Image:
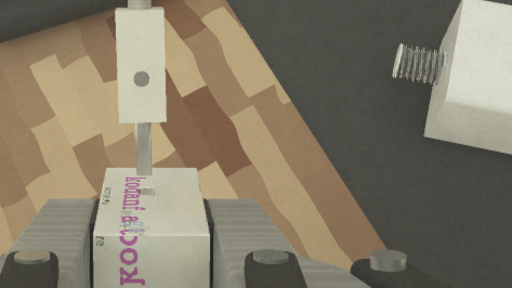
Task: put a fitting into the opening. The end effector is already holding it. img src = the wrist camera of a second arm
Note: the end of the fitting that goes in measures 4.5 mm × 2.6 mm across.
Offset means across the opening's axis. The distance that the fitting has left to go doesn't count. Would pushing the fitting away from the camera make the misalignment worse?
No

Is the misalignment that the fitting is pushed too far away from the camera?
No

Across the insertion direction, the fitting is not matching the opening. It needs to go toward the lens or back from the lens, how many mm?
Back from the lens, 11 mm.

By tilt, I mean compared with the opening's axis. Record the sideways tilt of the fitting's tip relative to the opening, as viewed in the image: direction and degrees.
Right, 2°

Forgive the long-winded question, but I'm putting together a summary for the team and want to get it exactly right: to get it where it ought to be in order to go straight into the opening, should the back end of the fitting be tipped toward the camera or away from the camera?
Toward
